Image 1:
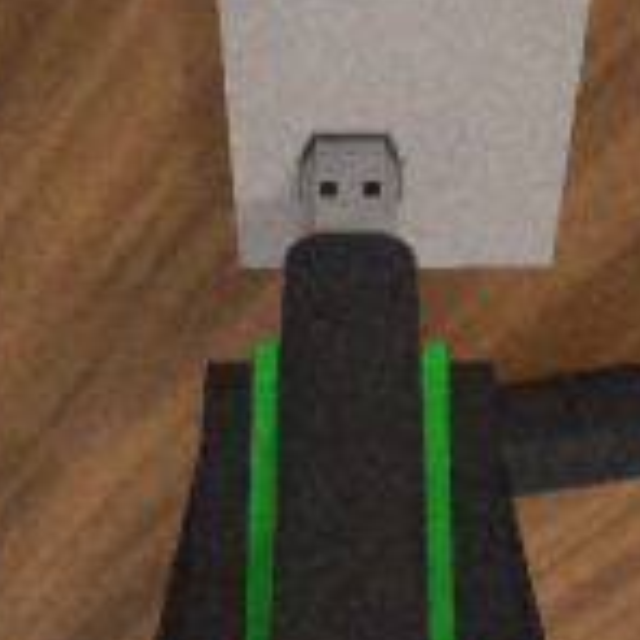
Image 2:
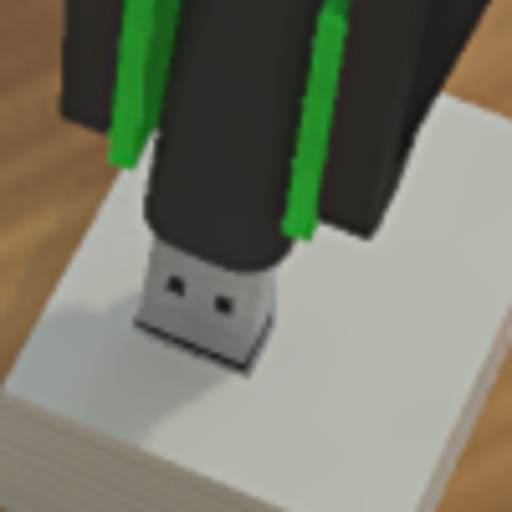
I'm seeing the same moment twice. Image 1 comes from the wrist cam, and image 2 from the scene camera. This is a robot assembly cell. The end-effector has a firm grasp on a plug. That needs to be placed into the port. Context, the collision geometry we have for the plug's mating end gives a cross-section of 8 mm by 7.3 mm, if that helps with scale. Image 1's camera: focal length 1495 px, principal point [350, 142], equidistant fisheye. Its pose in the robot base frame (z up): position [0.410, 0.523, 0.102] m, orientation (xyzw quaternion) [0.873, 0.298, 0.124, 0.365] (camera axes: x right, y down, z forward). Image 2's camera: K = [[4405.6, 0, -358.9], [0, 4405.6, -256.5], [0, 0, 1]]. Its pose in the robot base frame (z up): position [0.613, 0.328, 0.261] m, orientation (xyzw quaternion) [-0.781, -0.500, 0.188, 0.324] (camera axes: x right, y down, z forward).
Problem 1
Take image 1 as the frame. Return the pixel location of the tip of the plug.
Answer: [350, 169]
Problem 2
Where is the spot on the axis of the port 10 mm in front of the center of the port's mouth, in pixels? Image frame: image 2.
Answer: [227, 220]
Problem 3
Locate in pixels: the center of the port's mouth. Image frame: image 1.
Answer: [350, 168]
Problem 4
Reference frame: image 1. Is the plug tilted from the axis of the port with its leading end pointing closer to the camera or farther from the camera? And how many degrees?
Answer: 0 degrees
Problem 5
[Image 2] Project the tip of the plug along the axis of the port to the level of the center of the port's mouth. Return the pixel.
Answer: [209, 308]
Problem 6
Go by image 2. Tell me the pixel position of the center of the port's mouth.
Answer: [209, 308]
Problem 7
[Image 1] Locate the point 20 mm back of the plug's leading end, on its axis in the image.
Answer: [350, 358]
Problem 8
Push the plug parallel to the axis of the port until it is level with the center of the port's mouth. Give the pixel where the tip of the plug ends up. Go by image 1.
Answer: [350, 168]
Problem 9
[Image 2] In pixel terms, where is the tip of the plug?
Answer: [209, 307]
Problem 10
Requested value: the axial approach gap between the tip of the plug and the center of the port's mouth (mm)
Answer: 0
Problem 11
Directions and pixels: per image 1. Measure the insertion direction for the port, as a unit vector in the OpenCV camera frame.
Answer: [0.00, -0.71, 0.70]
